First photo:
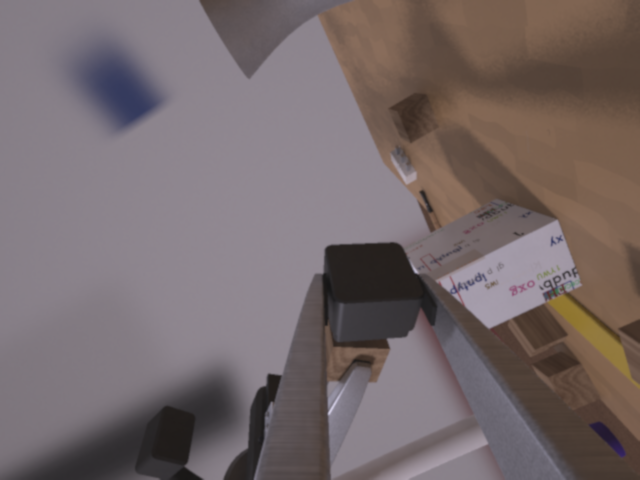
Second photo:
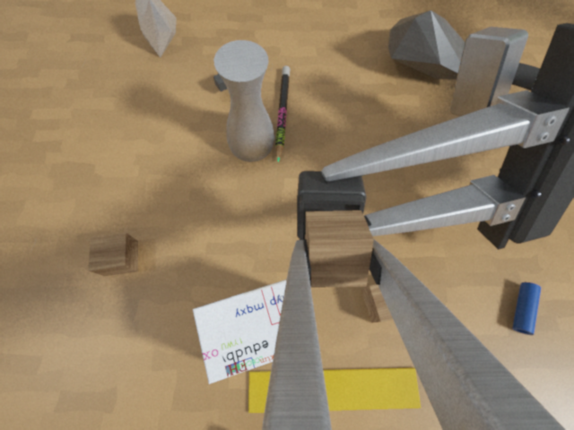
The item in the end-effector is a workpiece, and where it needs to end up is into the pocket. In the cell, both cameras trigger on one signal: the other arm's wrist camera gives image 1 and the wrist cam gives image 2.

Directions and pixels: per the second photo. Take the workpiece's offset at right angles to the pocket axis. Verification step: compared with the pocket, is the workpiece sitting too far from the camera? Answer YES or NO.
NO
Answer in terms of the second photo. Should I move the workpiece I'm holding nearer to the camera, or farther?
I should move it farther.
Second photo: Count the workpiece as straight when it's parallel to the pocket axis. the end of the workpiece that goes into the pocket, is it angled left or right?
left
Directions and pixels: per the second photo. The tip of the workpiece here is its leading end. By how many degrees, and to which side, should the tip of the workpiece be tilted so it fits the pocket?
6° to the right
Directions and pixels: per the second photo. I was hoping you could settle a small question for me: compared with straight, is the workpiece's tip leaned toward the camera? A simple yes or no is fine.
No
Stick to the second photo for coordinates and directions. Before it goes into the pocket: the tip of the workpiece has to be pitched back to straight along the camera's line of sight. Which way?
Toward the lens
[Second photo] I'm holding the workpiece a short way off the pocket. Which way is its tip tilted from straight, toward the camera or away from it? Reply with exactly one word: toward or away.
away
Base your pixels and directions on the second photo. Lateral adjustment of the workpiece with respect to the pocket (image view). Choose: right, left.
Left
